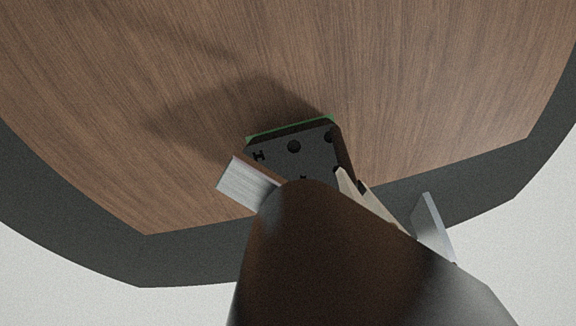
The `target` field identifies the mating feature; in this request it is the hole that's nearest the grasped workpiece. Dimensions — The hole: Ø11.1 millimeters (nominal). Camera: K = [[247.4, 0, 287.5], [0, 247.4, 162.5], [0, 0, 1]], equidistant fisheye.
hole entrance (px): [329, 137]
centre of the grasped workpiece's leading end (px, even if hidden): [334, 129]
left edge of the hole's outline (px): [323, 136]
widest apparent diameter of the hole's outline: 12 px
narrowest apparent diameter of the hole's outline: 12 px
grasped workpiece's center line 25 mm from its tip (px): [339, 144]
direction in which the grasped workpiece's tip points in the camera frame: [0.03, -0.56, 0.83]
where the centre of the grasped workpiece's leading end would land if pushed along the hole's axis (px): [332, 127]
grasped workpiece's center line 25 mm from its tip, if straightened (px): [340, 135]
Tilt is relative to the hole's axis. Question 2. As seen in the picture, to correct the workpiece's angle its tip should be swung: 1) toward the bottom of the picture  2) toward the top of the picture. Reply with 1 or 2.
1
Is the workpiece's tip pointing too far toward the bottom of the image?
No
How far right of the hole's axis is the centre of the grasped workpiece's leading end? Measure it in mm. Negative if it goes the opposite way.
2.3
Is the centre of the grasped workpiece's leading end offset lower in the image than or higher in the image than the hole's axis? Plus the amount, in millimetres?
higher, 8.3 mm
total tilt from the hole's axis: 17 degrees
